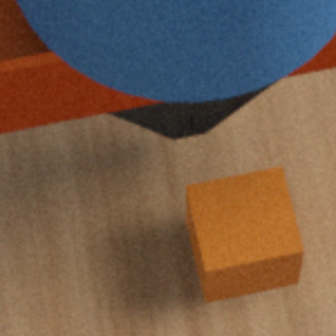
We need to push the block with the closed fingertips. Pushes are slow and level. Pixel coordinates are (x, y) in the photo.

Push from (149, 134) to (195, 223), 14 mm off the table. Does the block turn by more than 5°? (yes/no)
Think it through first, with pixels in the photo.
In the photo, it goes mostly down.
The center of mass is at (243, 235).
The push's line passes left of the center of mass.
Pushing down, left of the center of mass, turns it counterclockwise.
Answer: yes
